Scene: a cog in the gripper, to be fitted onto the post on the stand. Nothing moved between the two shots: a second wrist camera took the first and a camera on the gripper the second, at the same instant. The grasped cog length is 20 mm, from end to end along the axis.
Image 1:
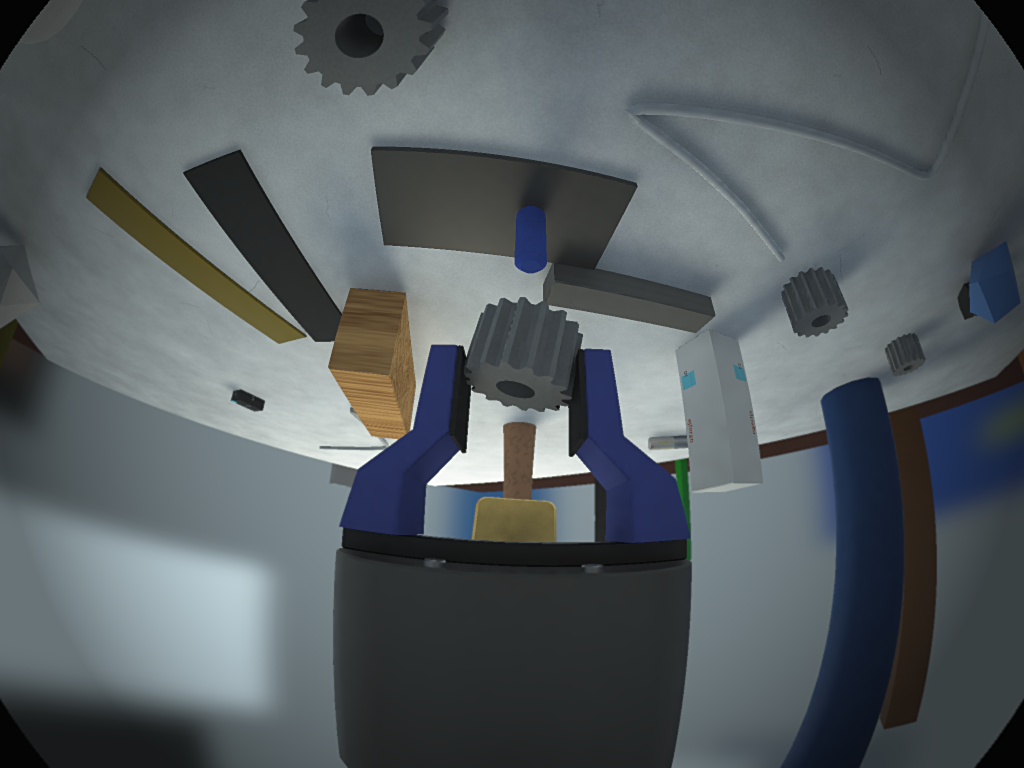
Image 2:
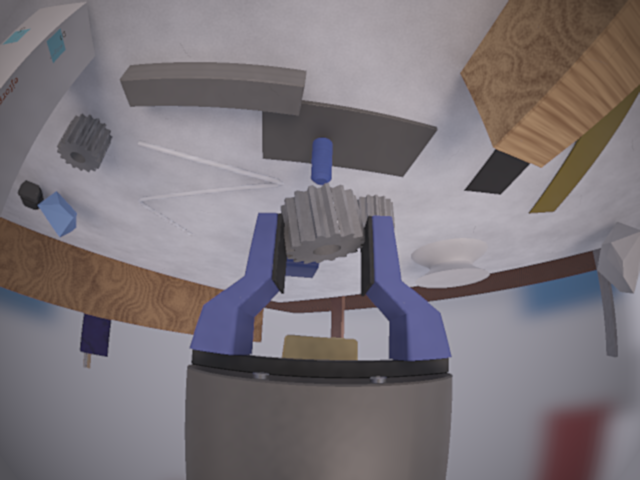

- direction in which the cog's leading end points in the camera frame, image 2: [-0.16, -0.92, 0.35]
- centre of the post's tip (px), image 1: (530, 267)
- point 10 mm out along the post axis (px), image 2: (320, 200)
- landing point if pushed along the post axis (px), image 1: (531, 284)
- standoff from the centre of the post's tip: 17.1 mm
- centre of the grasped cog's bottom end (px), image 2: (318, 204)
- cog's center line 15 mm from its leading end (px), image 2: (324, 238)
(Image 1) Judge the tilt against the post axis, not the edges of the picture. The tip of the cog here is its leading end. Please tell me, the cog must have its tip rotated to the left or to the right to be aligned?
To the left.
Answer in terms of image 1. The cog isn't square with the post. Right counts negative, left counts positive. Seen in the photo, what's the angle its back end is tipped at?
11°
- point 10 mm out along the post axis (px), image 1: (530, 293)
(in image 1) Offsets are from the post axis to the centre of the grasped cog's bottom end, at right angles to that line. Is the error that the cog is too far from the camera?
Yes
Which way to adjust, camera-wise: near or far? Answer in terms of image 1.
Near.
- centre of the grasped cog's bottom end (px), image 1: (530, 329)
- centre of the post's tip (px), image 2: (321, 181)
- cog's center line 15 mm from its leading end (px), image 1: (519, 373)
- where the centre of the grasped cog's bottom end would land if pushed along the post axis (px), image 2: (319, 170)
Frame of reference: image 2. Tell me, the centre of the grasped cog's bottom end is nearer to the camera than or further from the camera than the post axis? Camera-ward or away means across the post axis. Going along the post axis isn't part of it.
nearer
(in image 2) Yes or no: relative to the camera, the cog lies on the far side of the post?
No
